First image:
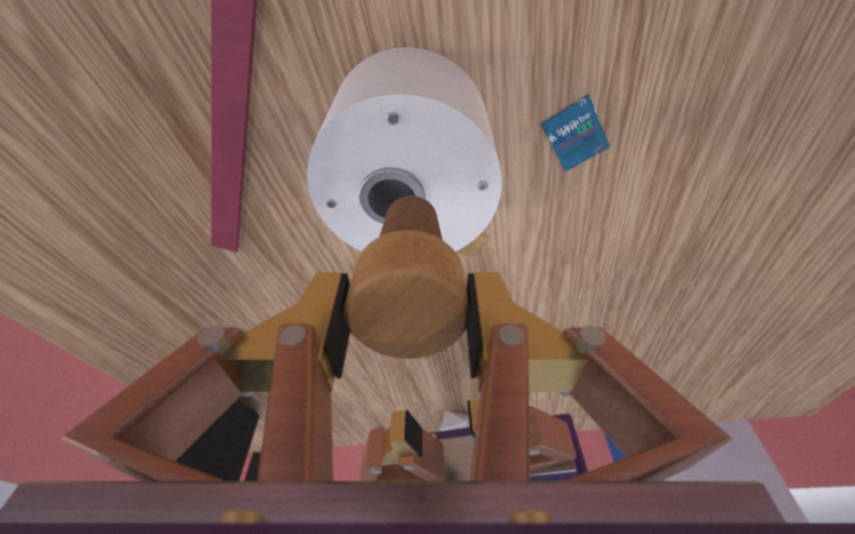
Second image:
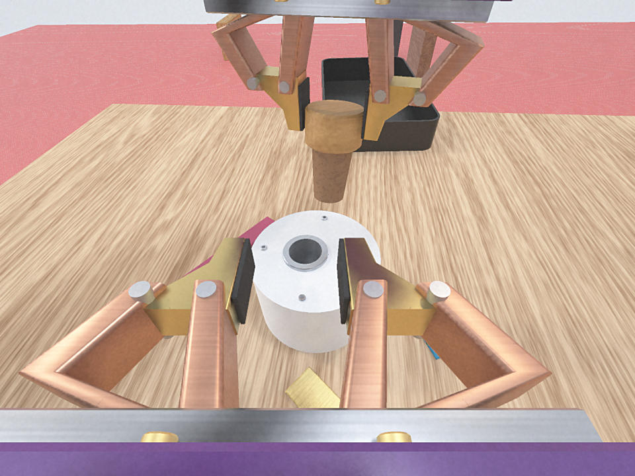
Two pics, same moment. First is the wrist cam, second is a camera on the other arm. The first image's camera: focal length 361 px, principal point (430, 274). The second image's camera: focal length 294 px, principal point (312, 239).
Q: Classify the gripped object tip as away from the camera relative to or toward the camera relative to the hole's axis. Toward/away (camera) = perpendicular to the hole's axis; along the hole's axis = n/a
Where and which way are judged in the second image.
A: Away

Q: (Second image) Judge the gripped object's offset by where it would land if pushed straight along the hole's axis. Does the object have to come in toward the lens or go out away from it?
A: in
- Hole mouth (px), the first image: (392, 200)
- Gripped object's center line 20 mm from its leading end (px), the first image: (410, 254)
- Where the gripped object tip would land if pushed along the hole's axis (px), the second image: (327, 235)
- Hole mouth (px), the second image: (305, 250)
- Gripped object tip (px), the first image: (411, 219)
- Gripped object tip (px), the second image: (328, 195)

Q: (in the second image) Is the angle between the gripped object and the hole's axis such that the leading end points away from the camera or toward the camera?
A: Toward

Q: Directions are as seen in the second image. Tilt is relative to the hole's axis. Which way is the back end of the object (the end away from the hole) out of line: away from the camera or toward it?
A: Away from the camera
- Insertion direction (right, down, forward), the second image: [0.03, 0.68, 0.73]
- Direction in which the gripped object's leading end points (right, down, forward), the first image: [-0.02, -0.61, 0.79]
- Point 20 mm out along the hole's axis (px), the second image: (303, 227)
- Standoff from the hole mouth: 32.6 mm
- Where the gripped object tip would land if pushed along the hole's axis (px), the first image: (414, 166)
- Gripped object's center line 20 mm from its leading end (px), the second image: (331, 161)
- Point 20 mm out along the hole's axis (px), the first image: (388, 231)

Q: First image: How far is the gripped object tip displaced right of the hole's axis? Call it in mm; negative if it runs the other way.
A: +7.7

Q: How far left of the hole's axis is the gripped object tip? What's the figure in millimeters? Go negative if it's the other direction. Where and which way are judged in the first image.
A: -7.7
